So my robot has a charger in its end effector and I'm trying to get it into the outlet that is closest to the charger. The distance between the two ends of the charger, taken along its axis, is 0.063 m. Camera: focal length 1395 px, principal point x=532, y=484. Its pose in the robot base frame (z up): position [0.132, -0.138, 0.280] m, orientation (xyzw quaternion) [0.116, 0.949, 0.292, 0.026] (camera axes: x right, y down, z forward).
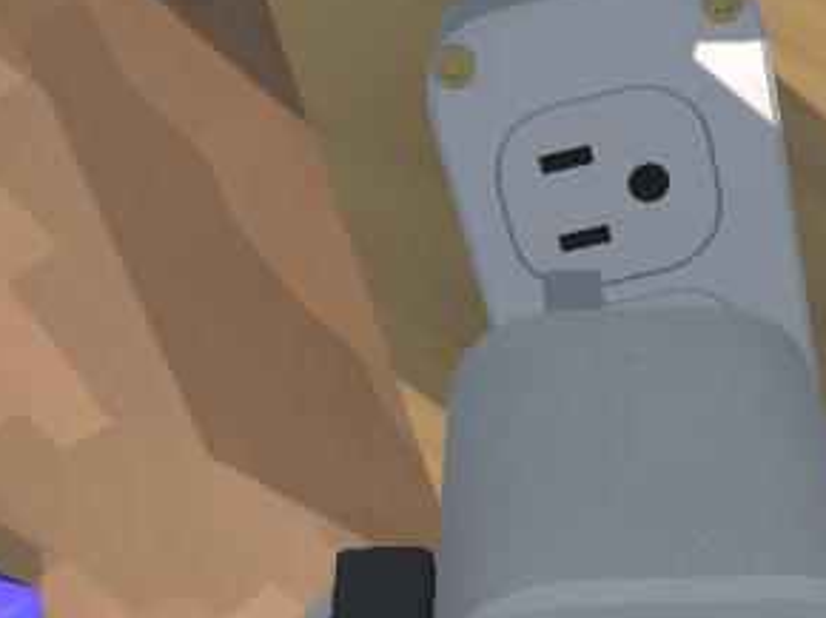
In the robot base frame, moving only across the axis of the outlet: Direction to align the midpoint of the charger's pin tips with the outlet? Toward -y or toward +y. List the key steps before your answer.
Move to the right ≈ 1.7 mm, along [-1.00, 0.06, 0.00]
Move further from the camera ≈ 6.0 mm, along [0.06, 1.00, 0.00]
y: 1.7 × 0.06 + 6.0 × 1.0 = 6.1 mm
Answer: +y
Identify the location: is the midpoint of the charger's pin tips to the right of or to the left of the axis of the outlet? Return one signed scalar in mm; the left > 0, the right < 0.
1.7
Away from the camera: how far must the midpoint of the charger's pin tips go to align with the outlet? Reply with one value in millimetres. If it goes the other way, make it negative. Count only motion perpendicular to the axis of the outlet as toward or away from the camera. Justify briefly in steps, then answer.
Tip at x=616, y=324, outlet at x=609, y=192
Gap along the axis ≈ 52.7 mm
Pushed straight in, it lands at x=592, y=155
Its miss has a component of 39.2 px nearer to the camera
Scale that way ≈ 6.5 px/mm
Offset = 39.2 / 6.5 = 6.0 mm
Answer: 6.0
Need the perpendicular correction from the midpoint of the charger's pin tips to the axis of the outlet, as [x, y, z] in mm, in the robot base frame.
[-1.3, 6.1, 0.0]
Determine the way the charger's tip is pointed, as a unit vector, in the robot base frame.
[0.00, 0.00, -1.00]
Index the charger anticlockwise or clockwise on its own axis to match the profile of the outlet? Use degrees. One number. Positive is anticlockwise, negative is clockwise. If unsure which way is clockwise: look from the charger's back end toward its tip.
12
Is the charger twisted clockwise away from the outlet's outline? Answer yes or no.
Yes
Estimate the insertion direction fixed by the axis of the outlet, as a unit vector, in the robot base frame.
[0.00, 0.00, -1.00]
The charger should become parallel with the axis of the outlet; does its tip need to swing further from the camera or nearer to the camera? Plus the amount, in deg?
0°
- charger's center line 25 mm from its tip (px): x=634, y=443
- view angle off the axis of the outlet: 23°
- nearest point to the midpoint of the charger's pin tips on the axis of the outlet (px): x=638, y=368
